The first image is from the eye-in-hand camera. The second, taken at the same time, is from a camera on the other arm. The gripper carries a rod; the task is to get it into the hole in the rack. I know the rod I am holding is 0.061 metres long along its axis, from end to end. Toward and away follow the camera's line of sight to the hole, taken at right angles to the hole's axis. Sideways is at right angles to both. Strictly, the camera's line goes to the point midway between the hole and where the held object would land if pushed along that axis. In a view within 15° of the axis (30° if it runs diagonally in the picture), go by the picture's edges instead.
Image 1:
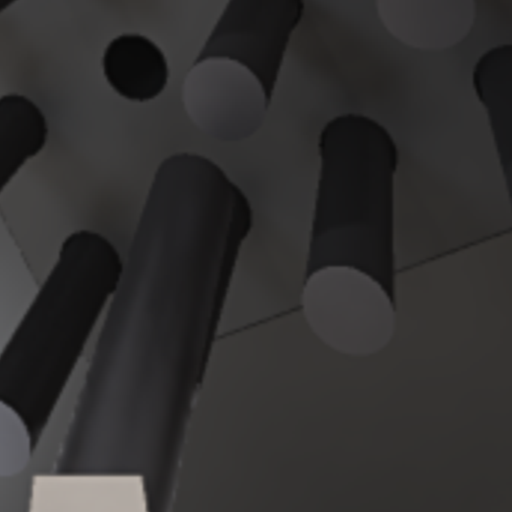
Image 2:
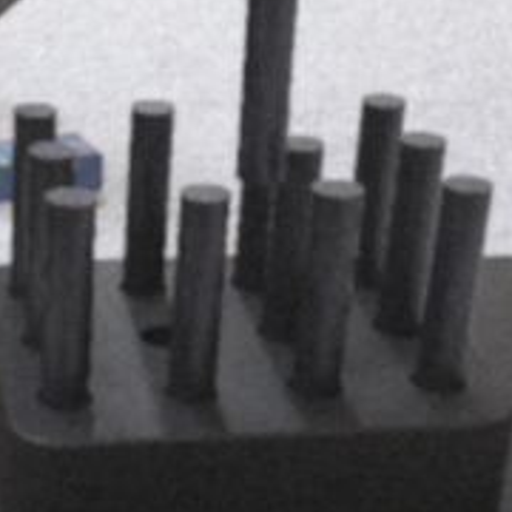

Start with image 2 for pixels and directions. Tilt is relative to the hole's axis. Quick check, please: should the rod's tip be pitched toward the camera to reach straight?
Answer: Yes
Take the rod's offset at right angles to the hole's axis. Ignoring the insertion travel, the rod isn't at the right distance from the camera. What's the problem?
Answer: It's too close to the camera.
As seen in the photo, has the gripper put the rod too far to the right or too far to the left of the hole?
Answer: It has put it too far to the right.
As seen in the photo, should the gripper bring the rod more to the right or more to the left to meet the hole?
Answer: It should bring it more to the left.
